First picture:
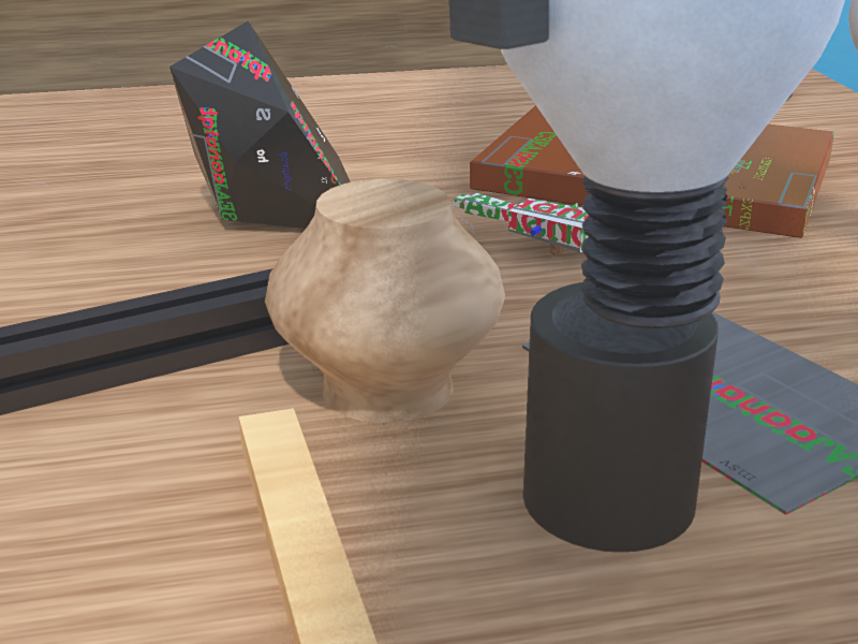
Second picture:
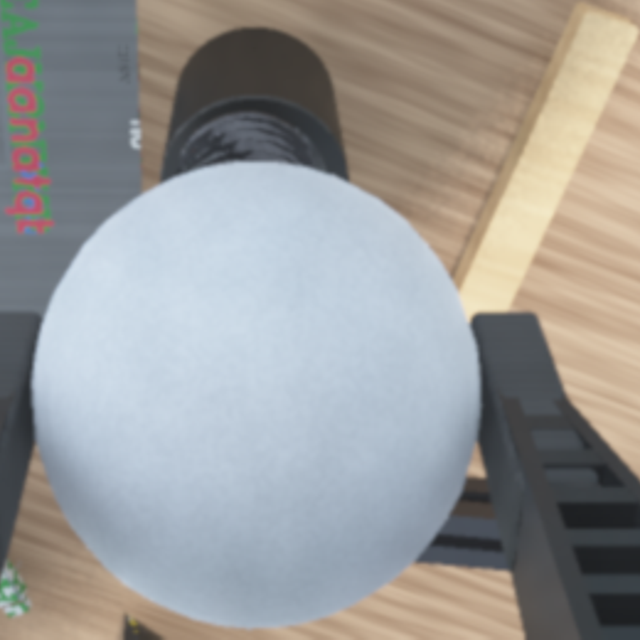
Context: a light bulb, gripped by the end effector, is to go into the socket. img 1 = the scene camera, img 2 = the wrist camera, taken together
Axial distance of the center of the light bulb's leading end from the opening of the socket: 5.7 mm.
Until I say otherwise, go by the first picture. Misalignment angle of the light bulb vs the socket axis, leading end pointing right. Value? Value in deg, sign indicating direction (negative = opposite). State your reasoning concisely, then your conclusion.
Leading end at [650, 299]
50 mm back along its center line: [659, 29]
If it were straight, that would be at [676, 30]
The difference has a component of 16.9 px left
At about 6.11 px/mm, that's 16.9 / 6.11 = 2.8 mm
Its tail end leans asin(2.8 / 50) = 3° that way, so its leading end points right
Final answer: 3
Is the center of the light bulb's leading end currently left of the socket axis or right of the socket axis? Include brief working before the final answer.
Leading end at [650, 299], socket at [623, 318]
Gap along the axis ≈ 5.7 mm
Pushed straight in, it lands at [648, 326]
Its miss has a component of 25.1 px right
Scale that way ≈ 5.36 px/mm
Offset = 25.1 / 5.36 = 4.7 mm
Final answer: right
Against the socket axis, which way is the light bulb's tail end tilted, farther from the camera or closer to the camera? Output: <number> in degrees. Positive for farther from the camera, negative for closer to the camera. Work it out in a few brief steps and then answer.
If it were straight, the light bulb would be seen about 64° from end-on
It's seen about 65° from end-on
Its tail end leans 65 - 64 = 1° farther from the camera, so its leading end points closer to the camera
Final answer: 1
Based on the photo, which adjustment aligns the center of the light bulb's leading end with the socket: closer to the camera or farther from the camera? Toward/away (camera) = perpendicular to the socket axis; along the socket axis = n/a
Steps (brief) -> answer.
The first picture: leading end at [650, 299], socket at [623, 318]
The second picture: leading end at [246, 172], socket at [254, 184]
Let g be the gap along the axis, d the offset away from the first picture's camera, and s the offset to the right in the first picture
s ≈ 4.7 mm
In the first picture it looks 3.9 mm out along the axis: 0.89 g + 0.45 d - 0.01 s = 3.9
In the second picture it looks -1.5 mm across the axis (right is positive): -0.72 d - 0.69 s = -1.5
Solving: g = 5.7 mm, d = -2.4 mm
Final answer: farther
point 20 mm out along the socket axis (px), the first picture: [631, 221]
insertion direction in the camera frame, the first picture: [0.00, 0.89, 0.46]
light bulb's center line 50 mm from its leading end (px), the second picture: [254, 338]
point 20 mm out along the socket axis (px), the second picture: [254, 235]
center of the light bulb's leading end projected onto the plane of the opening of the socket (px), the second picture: [246, 160]
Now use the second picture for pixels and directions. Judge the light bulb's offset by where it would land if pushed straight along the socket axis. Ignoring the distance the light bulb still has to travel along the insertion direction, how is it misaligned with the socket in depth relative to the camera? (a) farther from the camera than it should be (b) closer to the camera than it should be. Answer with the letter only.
b
